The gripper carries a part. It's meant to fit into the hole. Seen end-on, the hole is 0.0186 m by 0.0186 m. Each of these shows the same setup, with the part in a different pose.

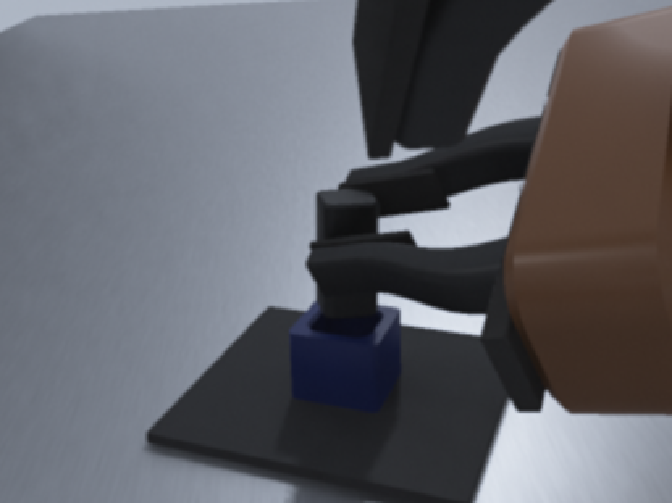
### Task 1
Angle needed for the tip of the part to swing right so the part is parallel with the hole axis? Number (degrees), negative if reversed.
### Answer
2
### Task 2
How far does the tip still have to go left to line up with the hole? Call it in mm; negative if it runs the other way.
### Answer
0
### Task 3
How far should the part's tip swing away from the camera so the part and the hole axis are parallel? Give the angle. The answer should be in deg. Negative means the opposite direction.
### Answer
1
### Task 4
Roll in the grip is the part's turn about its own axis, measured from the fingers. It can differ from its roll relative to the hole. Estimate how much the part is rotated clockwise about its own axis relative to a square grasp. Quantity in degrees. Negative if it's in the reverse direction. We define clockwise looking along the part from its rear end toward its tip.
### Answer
-32
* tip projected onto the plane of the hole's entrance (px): (346, 318)

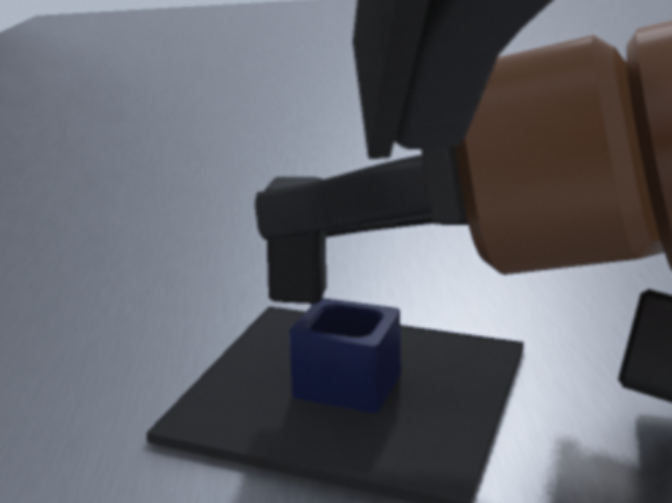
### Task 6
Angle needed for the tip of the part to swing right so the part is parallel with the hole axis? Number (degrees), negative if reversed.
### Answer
1
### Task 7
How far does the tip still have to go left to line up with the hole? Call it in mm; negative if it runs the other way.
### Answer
-14
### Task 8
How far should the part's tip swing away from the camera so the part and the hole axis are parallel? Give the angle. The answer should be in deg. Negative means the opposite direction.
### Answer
2
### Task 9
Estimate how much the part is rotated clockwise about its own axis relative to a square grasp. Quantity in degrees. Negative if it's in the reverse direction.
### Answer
-15
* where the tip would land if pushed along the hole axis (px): (298, 315)

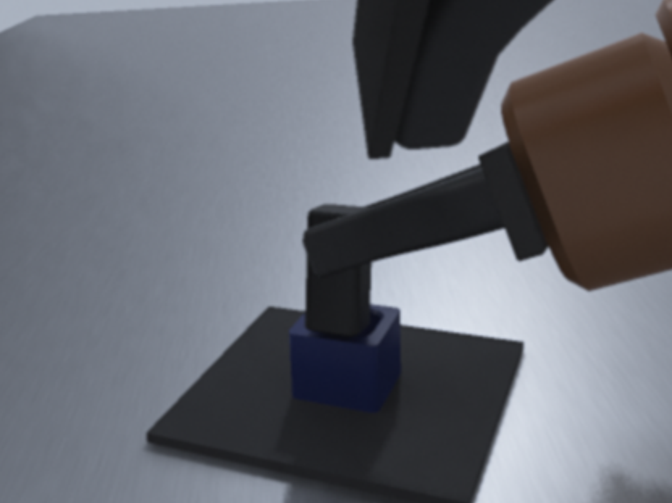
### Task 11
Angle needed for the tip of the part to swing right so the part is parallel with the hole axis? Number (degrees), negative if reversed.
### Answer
3
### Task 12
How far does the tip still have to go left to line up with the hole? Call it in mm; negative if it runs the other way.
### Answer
-2
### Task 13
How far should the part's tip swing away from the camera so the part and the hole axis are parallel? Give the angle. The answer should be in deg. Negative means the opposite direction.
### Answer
10
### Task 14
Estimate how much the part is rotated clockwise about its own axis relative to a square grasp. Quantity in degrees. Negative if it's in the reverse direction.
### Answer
0
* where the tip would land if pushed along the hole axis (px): (337, 331)

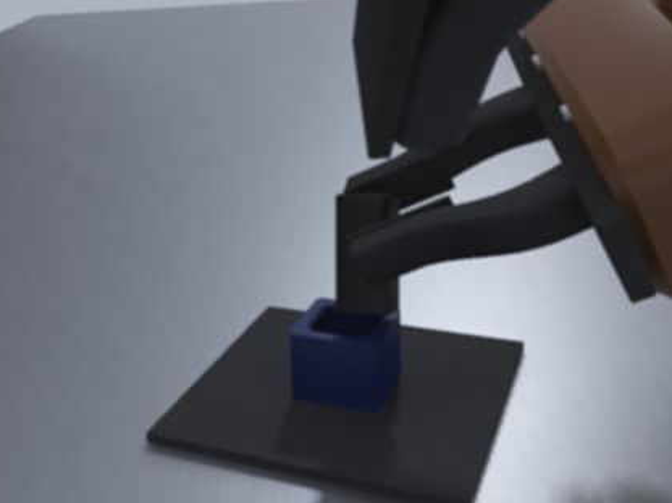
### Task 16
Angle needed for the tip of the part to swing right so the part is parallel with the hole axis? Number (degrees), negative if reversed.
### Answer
2
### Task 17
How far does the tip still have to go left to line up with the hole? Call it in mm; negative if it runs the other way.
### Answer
7
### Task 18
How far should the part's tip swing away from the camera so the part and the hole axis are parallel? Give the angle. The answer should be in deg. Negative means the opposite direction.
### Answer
17
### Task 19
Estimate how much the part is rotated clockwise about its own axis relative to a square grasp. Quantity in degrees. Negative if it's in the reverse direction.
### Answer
22
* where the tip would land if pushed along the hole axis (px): (368, 323)

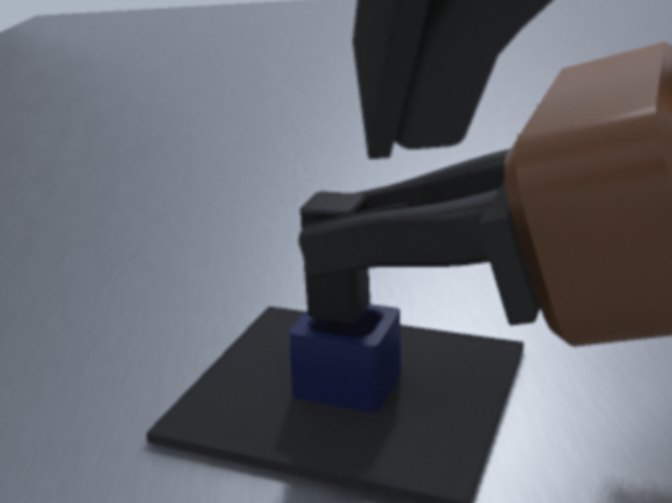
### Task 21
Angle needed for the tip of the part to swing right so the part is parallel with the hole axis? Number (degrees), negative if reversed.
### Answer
-1
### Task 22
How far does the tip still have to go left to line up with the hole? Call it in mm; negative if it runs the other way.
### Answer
-2
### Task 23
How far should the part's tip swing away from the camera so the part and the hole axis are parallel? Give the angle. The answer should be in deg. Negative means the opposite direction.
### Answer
-2
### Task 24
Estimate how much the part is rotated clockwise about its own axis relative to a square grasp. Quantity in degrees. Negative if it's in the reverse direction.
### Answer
0
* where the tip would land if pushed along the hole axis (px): (339, 319)

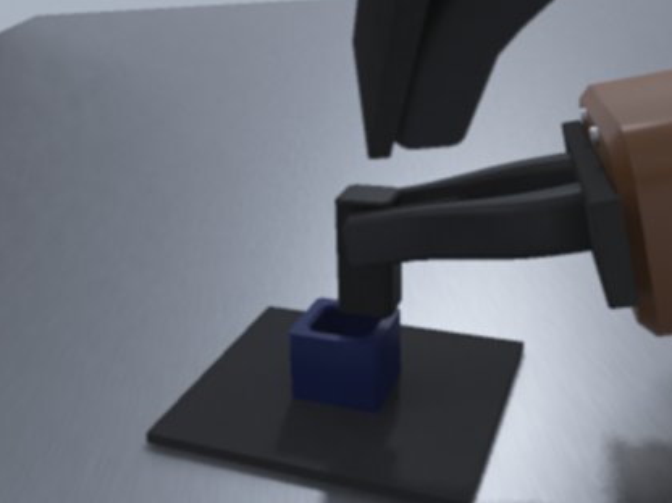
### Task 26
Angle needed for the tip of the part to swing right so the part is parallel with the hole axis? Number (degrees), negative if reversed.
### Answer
0
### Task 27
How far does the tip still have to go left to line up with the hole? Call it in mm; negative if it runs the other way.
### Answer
7
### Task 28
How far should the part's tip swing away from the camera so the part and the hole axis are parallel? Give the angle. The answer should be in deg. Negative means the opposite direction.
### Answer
0
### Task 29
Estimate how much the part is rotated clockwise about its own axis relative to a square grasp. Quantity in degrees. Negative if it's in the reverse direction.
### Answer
8
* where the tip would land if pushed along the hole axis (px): (370, 324)

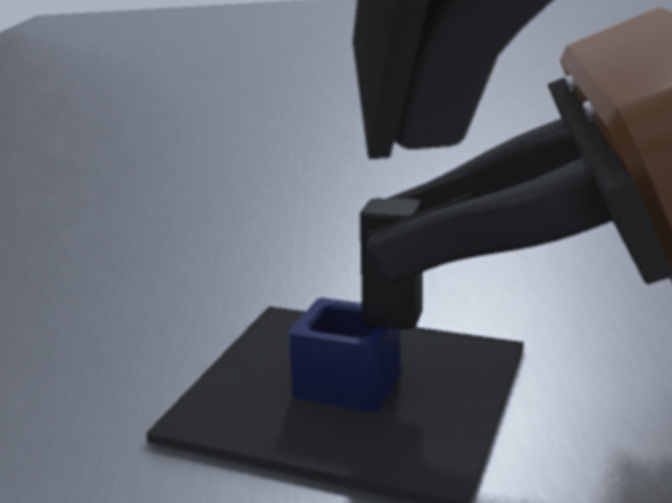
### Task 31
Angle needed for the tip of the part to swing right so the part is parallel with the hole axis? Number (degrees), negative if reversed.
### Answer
0
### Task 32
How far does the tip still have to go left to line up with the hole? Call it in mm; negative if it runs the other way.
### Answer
14
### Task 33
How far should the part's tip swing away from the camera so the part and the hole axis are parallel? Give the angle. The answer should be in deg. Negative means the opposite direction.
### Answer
1
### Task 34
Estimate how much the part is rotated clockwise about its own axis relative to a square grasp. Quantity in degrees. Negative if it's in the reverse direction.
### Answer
9
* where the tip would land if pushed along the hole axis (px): (392, 318)

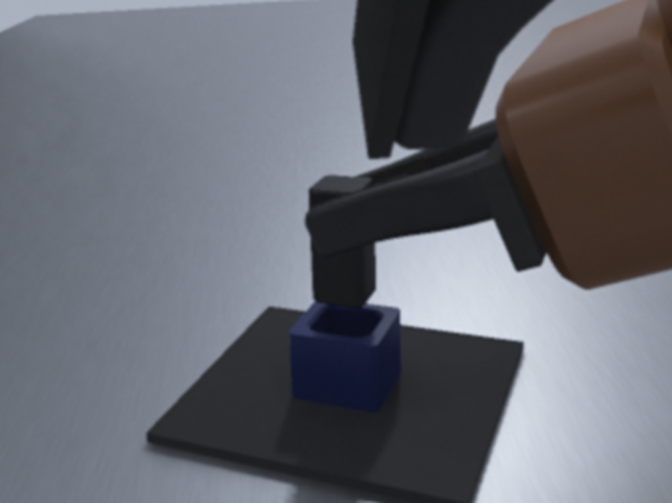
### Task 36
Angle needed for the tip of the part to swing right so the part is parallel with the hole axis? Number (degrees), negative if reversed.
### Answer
0
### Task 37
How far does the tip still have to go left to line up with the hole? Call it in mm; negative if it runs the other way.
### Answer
0
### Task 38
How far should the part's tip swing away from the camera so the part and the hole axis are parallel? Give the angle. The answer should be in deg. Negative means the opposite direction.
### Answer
0
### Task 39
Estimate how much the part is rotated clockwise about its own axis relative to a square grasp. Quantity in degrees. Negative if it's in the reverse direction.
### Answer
0
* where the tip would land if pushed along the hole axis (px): (345, 320)
